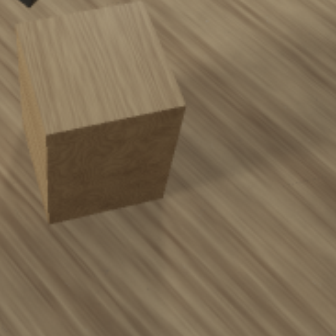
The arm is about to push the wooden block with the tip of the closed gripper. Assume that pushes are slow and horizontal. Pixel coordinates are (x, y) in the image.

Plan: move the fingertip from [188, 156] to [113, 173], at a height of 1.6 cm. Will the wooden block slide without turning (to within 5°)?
No

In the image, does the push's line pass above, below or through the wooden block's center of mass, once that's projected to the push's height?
Below it

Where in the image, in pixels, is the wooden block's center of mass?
[93, 116]
